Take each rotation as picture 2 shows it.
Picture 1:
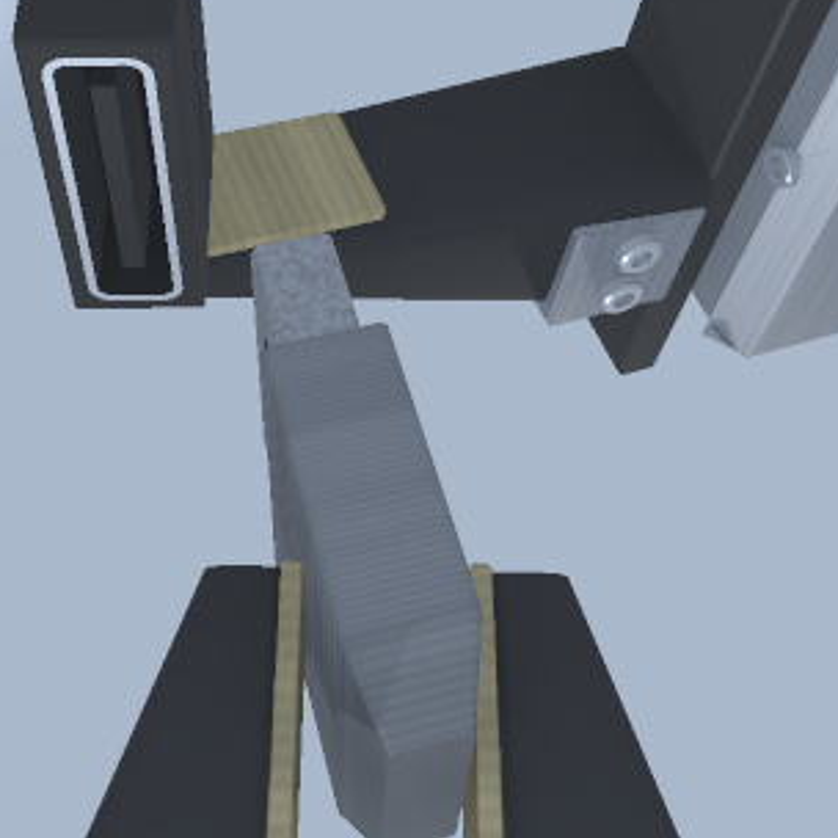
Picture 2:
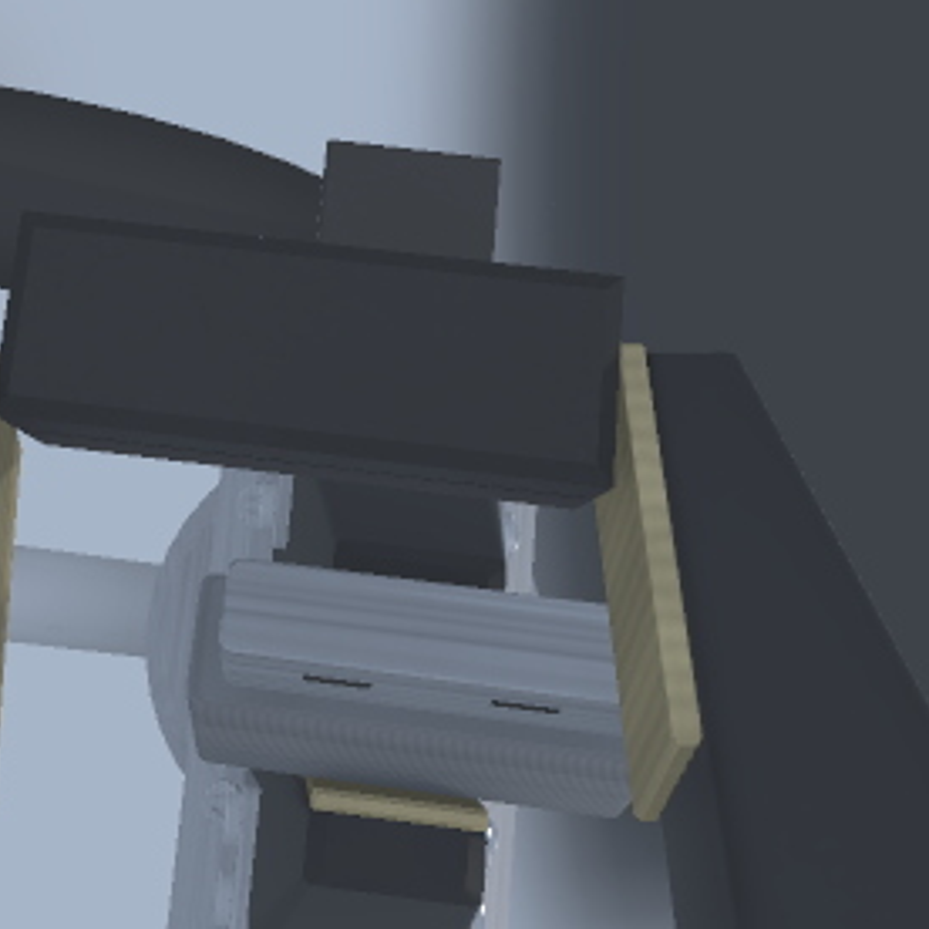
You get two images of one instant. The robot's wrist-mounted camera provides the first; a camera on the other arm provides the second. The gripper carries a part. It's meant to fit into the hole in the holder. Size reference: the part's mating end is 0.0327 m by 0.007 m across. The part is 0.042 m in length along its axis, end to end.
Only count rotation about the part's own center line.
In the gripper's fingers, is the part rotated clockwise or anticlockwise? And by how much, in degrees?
0 degrees
